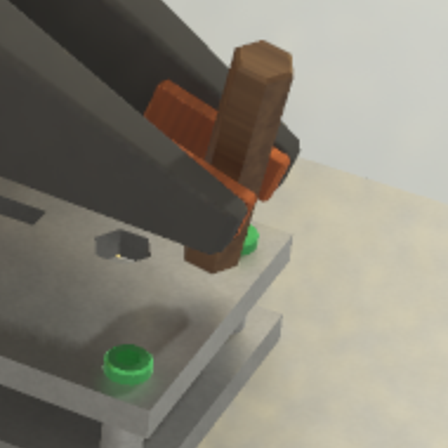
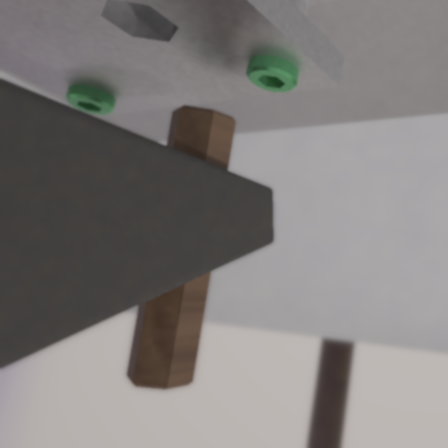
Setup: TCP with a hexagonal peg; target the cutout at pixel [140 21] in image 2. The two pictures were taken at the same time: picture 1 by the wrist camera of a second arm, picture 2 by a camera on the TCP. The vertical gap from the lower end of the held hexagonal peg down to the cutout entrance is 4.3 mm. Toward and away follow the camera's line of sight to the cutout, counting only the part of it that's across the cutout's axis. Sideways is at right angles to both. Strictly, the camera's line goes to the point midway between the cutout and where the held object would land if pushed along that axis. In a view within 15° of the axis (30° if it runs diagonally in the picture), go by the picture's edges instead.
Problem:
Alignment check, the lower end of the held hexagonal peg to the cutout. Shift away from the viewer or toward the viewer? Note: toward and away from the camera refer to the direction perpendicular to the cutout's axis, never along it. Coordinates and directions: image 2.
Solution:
Toward

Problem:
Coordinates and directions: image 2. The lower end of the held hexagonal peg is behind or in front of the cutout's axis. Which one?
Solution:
Behind

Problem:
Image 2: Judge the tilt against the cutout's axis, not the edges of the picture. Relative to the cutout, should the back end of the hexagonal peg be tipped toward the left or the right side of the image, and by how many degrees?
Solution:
Toward the left side, 4 degrees

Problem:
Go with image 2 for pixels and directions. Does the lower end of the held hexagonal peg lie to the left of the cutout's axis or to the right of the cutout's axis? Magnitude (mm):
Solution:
8 mm right

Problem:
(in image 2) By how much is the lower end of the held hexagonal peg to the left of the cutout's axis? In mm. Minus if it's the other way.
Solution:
-8

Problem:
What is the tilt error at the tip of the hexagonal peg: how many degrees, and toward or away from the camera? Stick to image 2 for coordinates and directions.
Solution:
12° toward the camera

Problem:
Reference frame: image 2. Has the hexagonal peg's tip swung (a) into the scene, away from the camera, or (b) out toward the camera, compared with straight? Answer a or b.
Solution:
b

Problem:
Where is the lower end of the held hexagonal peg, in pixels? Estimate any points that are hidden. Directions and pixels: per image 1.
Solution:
(209, 254)

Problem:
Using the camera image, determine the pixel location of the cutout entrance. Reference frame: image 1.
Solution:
(122, 246)

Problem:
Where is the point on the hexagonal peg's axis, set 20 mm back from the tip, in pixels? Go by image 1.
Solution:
(243, 135)

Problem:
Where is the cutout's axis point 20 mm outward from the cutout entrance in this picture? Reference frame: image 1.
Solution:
(133, 110)

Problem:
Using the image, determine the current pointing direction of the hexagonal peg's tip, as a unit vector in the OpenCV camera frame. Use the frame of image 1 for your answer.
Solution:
[-0.14, 0.69, 0.71]

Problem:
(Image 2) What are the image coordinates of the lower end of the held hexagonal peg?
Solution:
(205, 112)

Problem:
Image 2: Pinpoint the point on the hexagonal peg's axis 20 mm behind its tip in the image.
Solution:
(176, 278)

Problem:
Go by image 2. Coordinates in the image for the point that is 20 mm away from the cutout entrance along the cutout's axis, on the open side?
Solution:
(88, 206)

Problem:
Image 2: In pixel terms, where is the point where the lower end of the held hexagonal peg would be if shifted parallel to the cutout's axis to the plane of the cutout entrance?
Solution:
(212, 80)

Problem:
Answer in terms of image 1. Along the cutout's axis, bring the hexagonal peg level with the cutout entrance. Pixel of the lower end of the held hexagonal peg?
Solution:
(206, 283)
